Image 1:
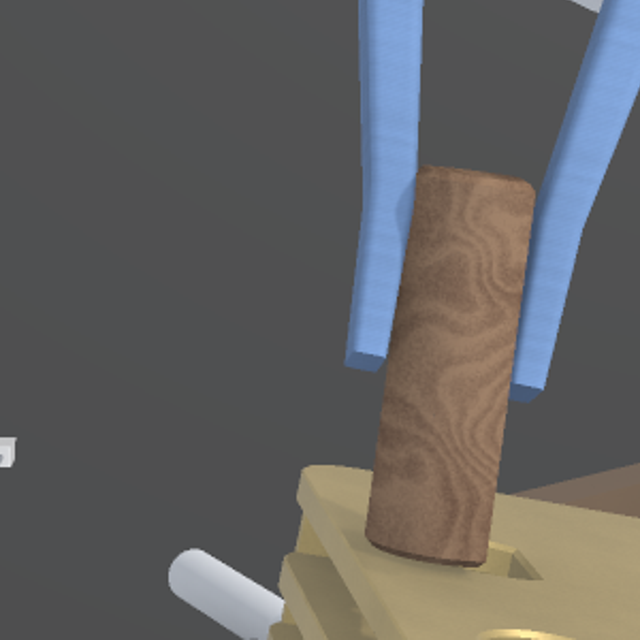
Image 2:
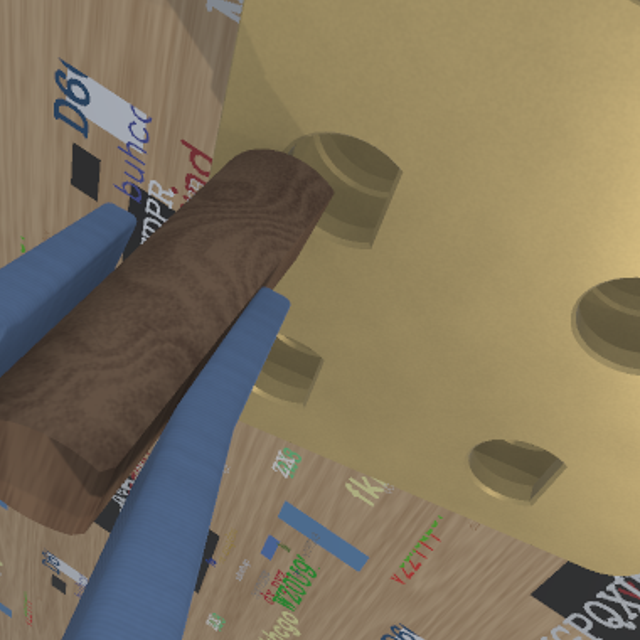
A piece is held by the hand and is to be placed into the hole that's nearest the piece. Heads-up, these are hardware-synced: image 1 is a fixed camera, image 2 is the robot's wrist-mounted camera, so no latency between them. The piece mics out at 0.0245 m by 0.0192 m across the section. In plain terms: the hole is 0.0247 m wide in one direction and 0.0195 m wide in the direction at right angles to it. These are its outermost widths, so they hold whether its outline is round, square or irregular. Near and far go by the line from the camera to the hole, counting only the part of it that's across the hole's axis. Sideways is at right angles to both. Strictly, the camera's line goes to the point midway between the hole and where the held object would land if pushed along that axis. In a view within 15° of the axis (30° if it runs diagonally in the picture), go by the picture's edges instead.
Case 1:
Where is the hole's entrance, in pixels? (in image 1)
[484, 556]

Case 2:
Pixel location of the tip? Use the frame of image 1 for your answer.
[438, 552]

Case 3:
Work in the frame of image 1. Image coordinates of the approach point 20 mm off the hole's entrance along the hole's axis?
[508, 437]

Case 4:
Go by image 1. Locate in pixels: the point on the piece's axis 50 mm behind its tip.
[479, 244]

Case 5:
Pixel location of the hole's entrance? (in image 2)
[345, 193]

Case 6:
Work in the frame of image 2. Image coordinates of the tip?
[285, 203]

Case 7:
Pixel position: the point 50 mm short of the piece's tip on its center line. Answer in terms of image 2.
[104, 410]

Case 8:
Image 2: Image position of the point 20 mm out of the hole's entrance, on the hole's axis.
[298, 268]

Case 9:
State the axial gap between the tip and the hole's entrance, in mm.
1.0 mm

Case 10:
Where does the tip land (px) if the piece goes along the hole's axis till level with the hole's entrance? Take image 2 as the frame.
[287, 199]

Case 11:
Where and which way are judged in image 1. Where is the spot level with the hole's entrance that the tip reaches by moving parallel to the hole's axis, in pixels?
[436, 558]

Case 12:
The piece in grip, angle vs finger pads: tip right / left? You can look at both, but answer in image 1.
Right

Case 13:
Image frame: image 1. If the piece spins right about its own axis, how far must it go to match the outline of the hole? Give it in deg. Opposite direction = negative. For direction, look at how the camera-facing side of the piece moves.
7.5

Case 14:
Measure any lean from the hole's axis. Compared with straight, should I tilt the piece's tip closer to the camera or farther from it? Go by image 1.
Farther from the camera.

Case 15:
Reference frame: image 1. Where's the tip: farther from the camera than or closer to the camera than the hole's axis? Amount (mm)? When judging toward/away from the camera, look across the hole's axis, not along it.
Closer, 9.8 mm

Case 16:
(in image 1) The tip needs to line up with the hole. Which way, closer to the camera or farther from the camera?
Farther

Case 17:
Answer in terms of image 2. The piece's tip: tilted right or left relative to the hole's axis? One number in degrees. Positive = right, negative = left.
3.8
